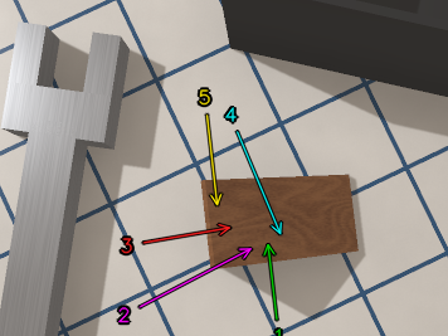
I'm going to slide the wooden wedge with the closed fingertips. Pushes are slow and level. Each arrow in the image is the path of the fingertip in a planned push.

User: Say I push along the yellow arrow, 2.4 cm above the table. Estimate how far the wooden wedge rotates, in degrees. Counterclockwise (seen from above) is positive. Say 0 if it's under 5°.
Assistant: 21
